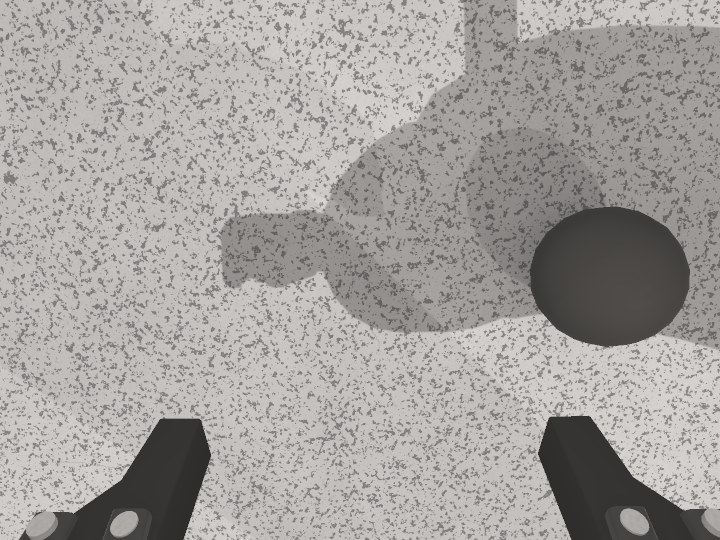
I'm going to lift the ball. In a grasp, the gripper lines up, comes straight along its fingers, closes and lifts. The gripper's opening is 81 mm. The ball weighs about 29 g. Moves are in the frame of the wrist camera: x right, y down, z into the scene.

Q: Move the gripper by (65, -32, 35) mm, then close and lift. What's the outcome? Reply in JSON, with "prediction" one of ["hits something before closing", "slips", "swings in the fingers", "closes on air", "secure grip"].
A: {"prediction": "secure grip"}
